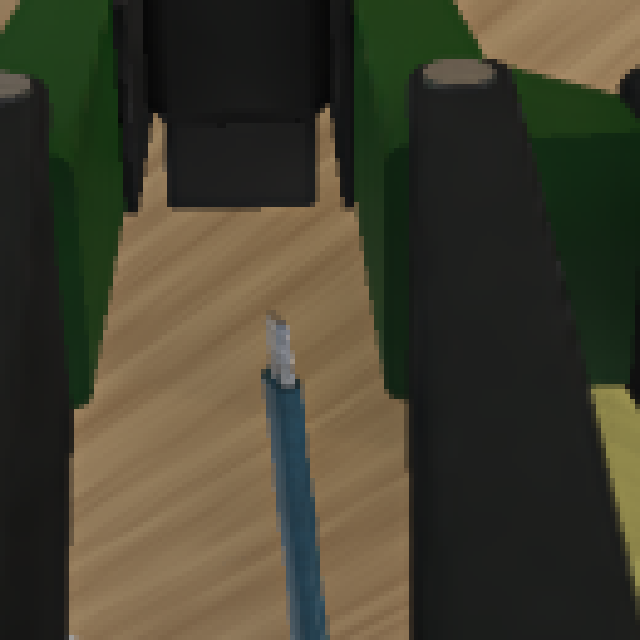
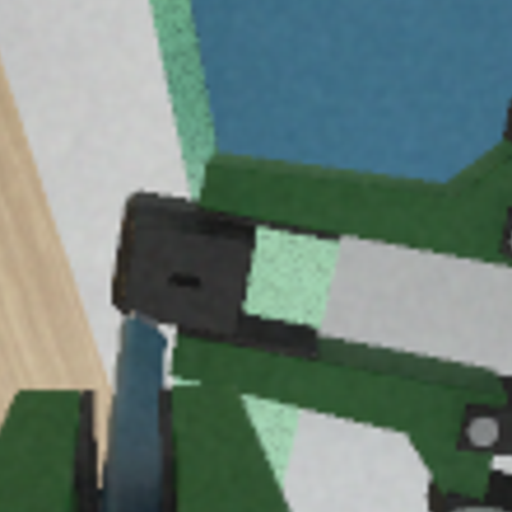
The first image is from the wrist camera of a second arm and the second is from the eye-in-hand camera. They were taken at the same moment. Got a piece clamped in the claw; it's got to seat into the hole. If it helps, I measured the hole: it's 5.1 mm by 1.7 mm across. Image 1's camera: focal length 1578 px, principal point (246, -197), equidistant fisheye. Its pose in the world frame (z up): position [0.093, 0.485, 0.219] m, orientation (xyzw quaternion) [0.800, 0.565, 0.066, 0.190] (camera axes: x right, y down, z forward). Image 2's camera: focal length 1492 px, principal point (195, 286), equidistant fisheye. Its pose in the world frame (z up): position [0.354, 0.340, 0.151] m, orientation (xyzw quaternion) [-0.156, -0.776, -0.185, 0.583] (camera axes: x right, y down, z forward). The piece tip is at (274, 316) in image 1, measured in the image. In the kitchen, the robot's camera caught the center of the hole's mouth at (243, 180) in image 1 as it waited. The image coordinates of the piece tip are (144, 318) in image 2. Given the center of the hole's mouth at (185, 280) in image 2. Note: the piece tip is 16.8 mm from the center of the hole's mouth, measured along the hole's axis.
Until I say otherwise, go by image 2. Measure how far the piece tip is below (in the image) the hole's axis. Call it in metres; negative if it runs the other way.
0.002

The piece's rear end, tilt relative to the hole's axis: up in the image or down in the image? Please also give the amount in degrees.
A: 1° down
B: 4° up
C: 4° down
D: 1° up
C

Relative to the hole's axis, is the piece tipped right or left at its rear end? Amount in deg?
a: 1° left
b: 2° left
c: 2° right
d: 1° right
b

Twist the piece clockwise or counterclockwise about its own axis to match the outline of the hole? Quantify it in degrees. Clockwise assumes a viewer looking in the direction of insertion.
Unclear from this view: somewhere between 5° clockwise and 28° counterclockwise. I'd look again from closer, or from another side.

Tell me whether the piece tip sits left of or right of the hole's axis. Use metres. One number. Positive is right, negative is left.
-0.006

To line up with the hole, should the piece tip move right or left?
Right
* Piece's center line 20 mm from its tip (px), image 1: (292, 481)
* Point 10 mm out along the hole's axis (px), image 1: (247, 276)
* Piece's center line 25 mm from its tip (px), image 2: (139, 381)
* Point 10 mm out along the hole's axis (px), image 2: (187, 295)
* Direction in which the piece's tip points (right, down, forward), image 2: [-0.01, -0.27, 0.96]
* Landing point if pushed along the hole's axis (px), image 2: (144, 291)
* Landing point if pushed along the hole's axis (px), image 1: (269, 162)

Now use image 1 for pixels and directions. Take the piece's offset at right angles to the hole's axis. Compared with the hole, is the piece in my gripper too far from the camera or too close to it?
It's too far from the camera.

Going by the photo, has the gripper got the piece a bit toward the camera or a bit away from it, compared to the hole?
A bit away from the camera, 6 mm.

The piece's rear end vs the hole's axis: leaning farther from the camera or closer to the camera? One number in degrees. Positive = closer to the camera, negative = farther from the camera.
-1
